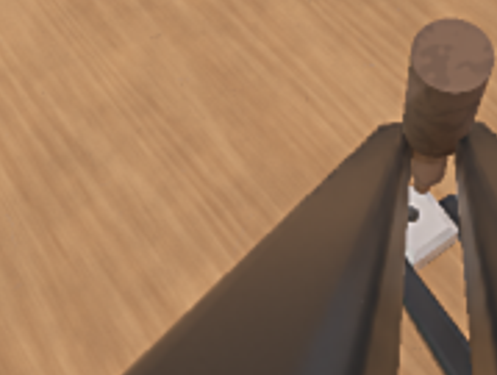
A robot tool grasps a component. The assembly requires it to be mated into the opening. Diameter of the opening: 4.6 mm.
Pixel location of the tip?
[422, 185]
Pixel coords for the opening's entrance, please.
[410, 213]
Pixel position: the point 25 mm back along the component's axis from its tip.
[432, 142]
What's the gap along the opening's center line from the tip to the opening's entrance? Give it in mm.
Hard to tell from this far: about 18 to 36 mm. A closer look would settle it.
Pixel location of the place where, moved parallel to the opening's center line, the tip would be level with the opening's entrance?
[419, 216]
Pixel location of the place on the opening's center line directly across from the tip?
[410, 182]
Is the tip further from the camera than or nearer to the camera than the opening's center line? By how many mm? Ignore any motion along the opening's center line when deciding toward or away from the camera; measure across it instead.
1 mm nearer
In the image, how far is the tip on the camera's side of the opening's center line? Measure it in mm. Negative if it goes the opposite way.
1
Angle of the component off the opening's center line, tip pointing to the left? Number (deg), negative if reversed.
3
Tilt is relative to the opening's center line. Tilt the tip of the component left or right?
Right
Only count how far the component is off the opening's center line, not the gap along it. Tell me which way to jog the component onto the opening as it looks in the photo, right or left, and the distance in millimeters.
Left, 2 millimeters
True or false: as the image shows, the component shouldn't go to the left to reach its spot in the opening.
False
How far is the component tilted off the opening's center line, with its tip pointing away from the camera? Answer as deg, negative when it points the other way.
-1
